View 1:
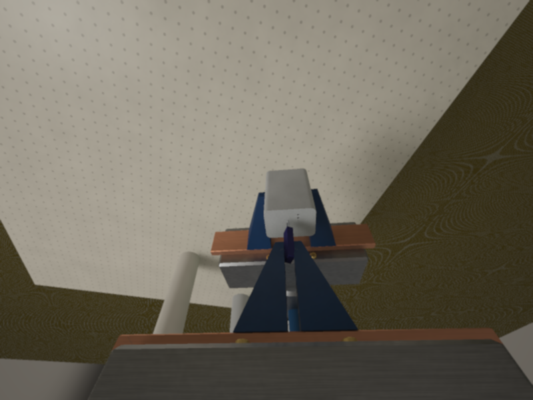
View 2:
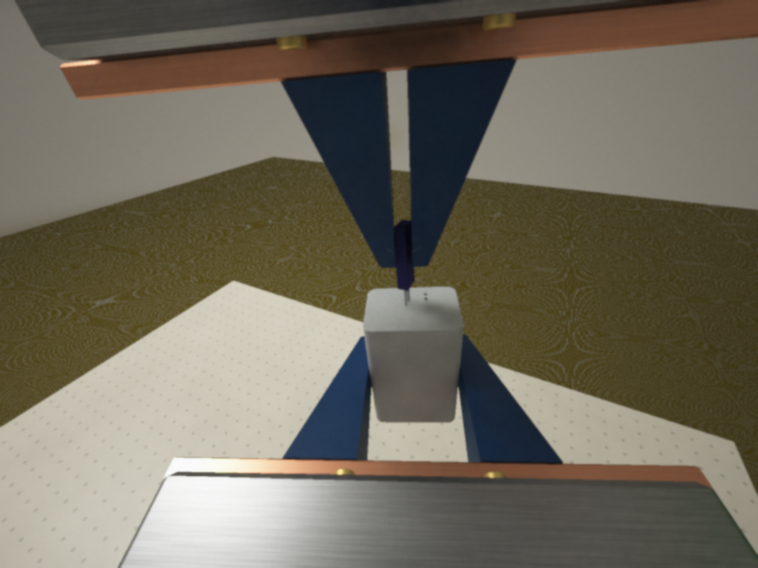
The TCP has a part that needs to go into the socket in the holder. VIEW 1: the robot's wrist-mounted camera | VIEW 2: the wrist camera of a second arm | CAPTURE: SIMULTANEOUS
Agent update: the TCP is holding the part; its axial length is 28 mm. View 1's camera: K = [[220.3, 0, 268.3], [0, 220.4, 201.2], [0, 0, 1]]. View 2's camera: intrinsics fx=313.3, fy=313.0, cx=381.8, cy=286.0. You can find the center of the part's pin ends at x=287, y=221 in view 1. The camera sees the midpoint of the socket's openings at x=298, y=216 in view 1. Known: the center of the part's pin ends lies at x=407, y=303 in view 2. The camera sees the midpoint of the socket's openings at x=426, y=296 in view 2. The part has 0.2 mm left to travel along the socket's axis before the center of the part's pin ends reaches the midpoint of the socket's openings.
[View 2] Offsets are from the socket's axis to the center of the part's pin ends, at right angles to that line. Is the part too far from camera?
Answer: No
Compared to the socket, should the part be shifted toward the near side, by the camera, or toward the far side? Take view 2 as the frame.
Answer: Toward the far side, 3.9 mm.
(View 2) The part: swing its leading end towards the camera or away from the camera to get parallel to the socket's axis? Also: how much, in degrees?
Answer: 0 deg
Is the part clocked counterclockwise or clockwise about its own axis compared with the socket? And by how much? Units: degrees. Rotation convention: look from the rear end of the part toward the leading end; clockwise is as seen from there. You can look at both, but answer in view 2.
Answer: Unclear from this view: somewhere between 40 deg clockwise and 1 deg clockwise. A closer look or another angle would help.
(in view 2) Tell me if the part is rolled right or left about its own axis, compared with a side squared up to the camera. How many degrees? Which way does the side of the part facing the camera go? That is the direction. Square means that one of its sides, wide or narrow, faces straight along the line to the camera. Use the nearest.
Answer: Can't tell exactly from this view: somewhere between 32 deg left and 6 deg right. I'd look again from closer, or from another side.
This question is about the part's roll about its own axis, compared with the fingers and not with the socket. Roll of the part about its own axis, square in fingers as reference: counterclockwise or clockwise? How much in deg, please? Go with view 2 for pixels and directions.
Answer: Can't tell exactly from this view: somewhere between 40 deg clockwise and 2 deg clockwise. A closer look or another angle would help.
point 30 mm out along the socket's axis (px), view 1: x=303, y=257
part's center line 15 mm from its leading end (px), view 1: x=288, y=240
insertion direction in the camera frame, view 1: [0.02, -0.61, 0.80]
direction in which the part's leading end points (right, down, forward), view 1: [0.03, -0.60, 0.80]
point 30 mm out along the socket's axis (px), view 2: x=426, y=212
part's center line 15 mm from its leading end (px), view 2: x=405, y=264
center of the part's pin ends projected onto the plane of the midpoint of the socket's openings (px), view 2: x=407, y=303
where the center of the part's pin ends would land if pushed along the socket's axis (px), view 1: x=287, y=221
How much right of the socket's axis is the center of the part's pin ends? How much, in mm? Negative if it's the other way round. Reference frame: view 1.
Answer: -6.6
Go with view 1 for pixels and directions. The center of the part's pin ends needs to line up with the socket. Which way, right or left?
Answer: right
